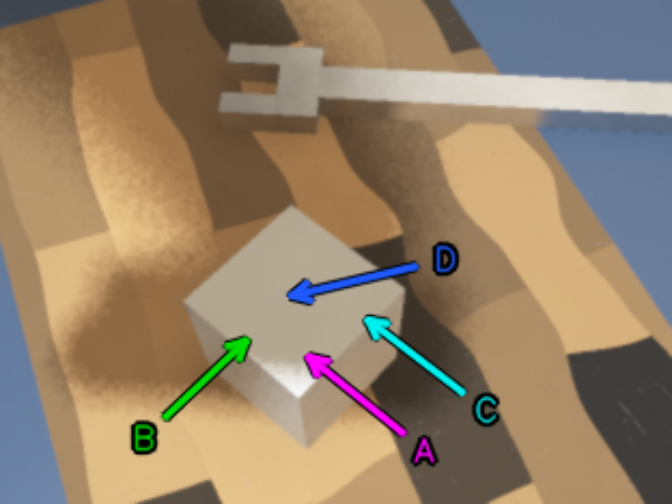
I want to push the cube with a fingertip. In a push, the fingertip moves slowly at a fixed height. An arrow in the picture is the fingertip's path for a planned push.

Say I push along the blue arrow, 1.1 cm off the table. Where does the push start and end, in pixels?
From [414, 266] to [292, 295]

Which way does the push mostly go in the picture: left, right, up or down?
left

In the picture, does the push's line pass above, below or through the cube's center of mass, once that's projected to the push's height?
Above it

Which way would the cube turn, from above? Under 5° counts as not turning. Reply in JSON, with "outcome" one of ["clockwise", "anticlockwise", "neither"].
{"outcome": "anticlockwise"}
